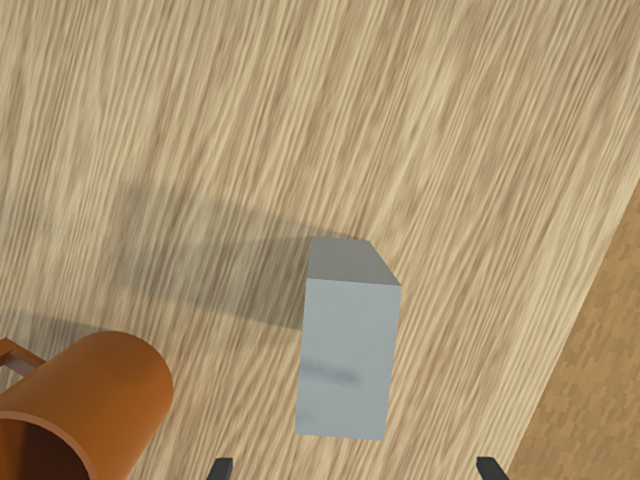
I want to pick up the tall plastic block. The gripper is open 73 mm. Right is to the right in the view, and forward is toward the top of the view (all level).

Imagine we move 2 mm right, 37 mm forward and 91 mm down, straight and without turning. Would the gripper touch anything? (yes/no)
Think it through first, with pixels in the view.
Path of the gripper's tip: (354, 462) to (344, 272)
Height above the table: 139 mm to 48 mm
Nothing is in the way.
Answer: no
